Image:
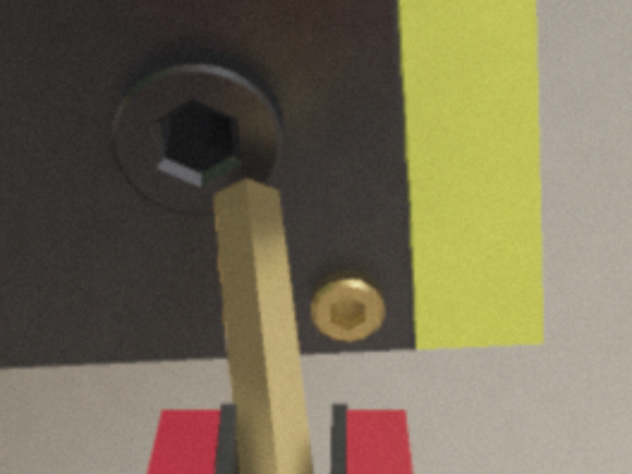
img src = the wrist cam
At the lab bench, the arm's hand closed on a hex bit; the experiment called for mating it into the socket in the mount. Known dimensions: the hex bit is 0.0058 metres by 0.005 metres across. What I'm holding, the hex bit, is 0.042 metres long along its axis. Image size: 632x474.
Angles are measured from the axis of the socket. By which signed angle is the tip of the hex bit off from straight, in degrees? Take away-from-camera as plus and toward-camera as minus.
-9°
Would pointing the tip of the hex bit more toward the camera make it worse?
Yes
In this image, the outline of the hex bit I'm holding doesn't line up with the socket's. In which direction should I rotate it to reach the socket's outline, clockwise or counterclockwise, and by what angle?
Counterclockwise, 3°.
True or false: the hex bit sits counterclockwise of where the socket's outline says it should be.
False.
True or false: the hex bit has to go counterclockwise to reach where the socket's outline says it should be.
True.
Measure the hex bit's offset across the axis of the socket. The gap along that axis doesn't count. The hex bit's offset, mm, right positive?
4.4 mm
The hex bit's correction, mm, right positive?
-4.4 mm
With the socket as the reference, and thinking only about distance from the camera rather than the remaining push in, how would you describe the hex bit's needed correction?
Closer to the camera
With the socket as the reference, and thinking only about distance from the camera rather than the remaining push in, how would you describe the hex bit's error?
Further from the camera than the target
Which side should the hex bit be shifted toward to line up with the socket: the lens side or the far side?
the lens side
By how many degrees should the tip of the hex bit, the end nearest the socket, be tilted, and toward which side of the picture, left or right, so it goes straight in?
8° to the right
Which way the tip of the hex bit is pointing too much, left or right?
It points too much to the left.
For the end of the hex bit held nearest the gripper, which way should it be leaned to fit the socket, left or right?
left
